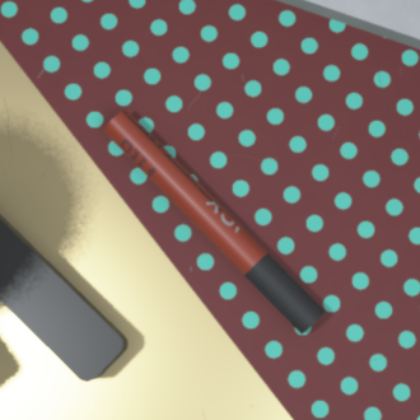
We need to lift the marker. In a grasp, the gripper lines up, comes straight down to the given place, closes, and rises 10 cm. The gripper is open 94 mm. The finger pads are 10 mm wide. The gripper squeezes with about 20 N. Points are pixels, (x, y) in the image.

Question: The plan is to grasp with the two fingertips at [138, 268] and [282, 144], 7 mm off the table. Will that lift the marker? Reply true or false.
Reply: true
